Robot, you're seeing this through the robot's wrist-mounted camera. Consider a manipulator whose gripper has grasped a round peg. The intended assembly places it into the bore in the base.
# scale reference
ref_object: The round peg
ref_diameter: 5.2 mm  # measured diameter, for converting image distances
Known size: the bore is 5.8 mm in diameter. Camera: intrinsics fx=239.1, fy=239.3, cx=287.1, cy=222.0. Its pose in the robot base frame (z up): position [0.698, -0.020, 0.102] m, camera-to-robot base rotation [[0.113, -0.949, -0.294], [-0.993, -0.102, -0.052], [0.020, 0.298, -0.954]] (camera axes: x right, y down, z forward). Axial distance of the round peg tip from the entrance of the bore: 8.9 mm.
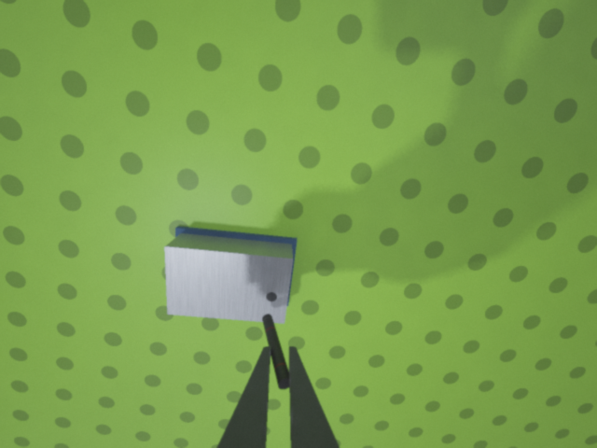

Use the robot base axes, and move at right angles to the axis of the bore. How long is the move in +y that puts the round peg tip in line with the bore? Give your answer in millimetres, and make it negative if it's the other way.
-1
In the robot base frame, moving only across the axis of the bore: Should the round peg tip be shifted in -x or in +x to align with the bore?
+x
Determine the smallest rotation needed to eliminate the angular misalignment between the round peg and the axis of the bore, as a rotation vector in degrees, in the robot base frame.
[-14, -2, 0]
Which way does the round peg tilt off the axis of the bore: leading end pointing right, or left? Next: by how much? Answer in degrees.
14° left
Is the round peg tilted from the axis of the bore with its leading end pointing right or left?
left
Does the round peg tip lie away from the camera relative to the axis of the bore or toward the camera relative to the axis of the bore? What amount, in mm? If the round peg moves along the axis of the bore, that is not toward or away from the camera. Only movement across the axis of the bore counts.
6 mm away
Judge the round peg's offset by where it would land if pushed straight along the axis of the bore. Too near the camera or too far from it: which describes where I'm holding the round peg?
Too far from it.
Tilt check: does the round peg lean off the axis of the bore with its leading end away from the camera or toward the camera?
away
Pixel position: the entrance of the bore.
(271, 296)
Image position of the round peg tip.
(267, 318)
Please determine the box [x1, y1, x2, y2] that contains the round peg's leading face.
[262, 313, 272, 322]
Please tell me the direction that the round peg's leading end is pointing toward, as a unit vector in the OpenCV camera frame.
[-0.26, -0.28, 0.92]
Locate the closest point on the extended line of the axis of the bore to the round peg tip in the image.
(270, 307)
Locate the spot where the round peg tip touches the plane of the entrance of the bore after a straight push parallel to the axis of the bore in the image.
(268, 306)
